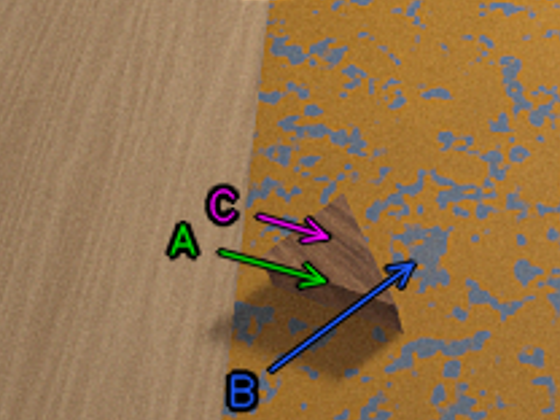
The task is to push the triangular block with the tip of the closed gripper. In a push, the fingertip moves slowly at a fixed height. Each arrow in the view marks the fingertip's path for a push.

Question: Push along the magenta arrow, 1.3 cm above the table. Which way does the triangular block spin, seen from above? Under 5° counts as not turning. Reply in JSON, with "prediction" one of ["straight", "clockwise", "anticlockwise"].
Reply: {"prediction": "clockwise"}

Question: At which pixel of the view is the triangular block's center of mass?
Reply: (337, 265)

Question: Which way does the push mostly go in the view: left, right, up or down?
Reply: right
